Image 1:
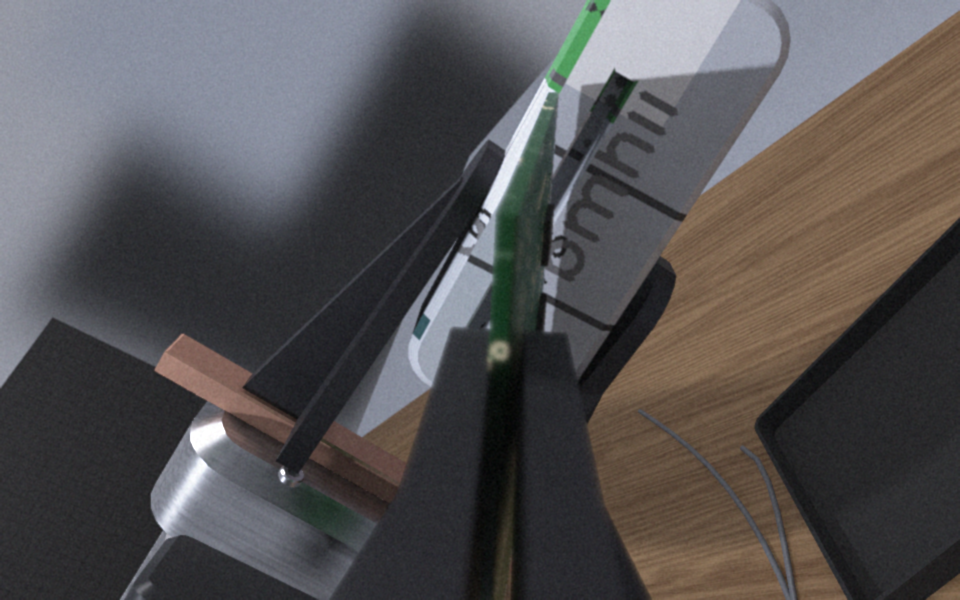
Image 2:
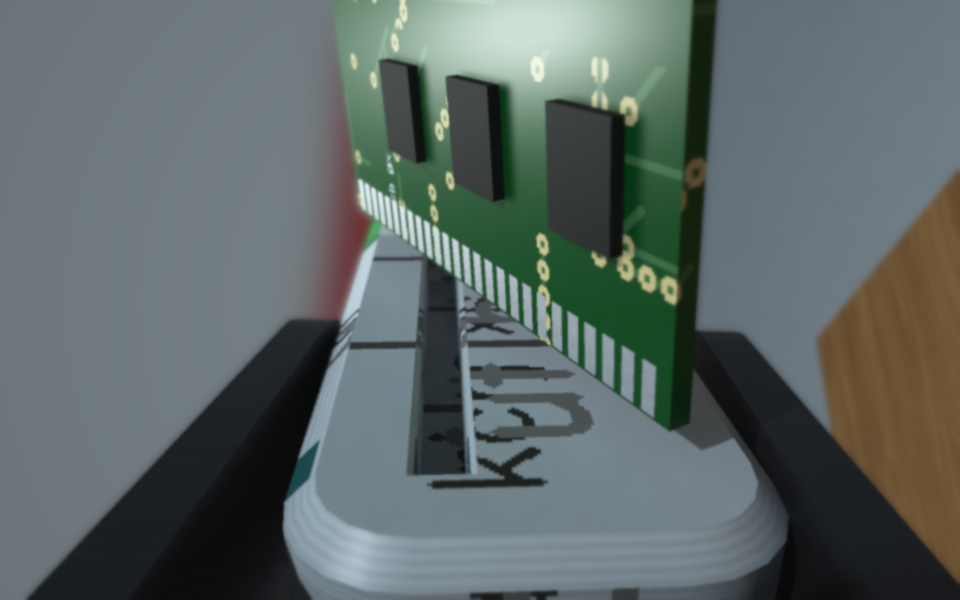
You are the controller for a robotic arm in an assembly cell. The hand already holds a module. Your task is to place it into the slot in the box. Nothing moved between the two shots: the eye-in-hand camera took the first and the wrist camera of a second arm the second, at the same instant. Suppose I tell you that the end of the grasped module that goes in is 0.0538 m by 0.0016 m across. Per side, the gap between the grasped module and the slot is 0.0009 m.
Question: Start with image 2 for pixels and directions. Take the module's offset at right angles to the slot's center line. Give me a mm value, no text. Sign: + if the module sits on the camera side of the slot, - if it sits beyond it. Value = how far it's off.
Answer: 3
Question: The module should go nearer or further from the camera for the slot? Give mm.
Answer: Further, 3 mm.
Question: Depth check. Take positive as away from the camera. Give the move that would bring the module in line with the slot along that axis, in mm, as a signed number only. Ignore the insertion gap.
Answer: +3
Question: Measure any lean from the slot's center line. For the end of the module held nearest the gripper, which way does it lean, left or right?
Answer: left
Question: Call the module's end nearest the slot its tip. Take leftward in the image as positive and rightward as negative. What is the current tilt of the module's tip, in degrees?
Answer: -4°
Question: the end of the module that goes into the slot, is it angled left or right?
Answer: right
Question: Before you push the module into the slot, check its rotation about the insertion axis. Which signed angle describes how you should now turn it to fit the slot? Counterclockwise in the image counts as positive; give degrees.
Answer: -25°
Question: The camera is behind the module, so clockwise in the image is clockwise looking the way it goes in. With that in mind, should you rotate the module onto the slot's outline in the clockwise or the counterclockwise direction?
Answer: Rotate it in the clockwise direction.
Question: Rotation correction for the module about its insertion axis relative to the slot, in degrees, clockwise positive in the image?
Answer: +25
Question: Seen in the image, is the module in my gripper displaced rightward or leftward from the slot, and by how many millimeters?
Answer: Rightward, 3 mm
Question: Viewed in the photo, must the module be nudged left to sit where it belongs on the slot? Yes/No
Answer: Yes
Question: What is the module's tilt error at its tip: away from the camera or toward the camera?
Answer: The tip is off by 4° away from the camera.
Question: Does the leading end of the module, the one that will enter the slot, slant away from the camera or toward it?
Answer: away
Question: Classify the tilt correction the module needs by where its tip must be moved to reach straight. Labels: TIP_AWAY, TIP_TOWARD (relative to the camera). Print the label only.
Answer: TIP_TOWARD
